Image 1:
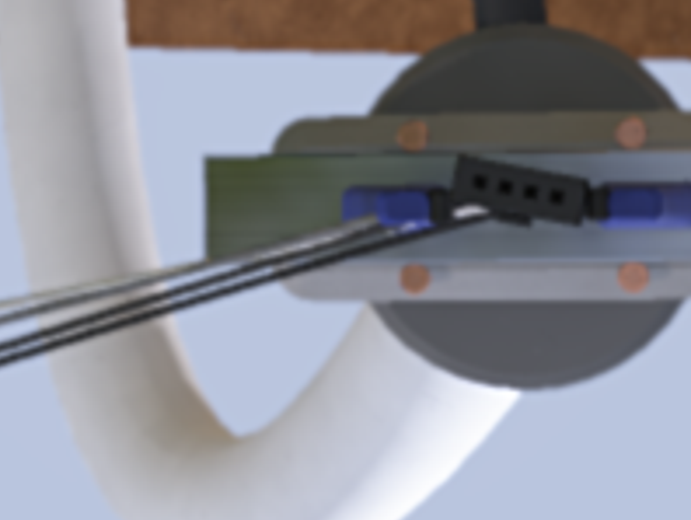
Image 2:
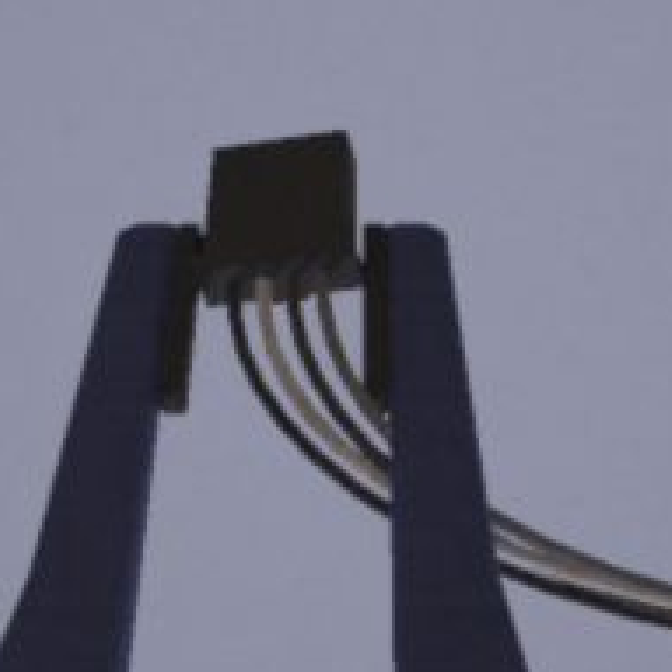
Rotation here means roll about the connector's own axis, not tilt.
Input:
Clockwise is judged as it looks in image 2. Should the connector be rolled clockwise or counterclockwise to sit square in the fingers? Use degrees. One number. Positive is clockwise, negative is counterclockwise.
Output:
11
